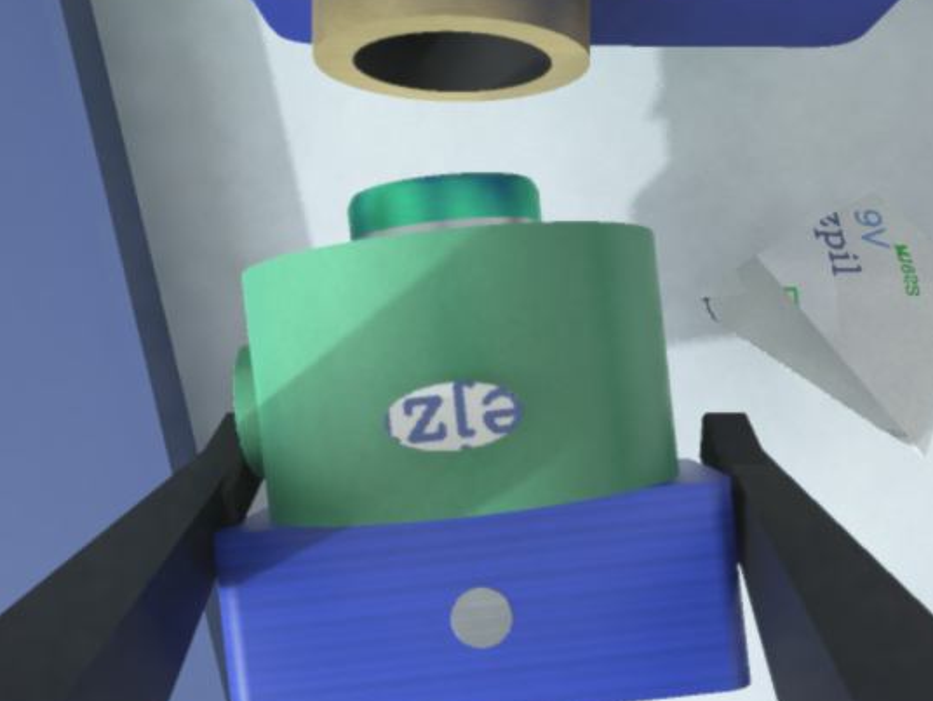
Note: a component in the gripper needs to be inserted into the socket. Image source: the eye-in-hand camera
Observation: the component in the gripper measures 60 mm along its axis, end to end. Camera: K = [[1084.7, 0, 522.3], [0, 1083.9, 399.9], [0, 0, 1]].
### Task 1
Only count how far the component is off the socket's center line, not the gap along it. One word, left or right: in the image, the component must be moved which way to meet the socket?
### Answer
right
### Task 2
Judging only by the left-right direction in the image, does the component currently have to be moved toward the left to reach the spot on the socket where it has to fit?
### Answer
No
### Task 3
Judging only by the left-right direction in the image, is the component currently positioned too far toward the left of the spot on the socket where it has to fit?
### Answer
Yes
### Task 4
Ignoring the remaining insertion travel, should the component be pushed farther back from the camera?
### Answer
No.
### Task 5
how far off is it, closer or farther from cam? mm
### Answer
farther, 1 mm
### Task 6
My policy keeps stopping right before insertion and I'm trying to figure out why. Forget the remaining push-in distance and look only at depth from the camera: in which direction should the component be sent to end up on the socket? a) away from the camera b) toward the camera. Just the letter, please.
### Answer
b
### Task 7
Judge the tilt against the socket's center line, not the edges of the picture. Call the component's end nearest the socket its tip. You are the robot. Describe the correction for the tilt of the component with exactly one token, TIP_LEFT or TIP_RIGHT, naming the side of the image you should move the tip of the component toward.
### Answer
TIP_RIGHT
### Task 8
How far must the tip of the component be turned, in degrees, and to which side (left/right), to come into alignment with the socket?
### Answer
6.3 degrees, right
